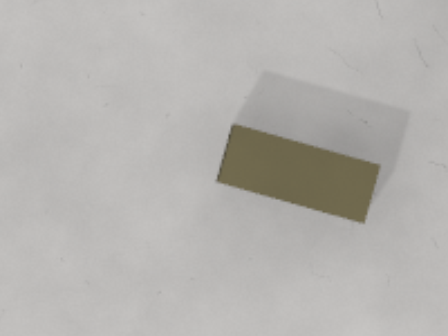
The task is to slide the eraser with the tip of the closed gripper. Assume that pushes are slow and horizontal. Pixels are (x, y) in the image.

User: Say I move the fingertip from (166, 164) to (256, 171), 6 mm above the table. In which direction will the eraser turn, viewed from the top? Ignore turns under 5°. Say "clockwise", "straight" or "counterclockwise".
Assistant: straight
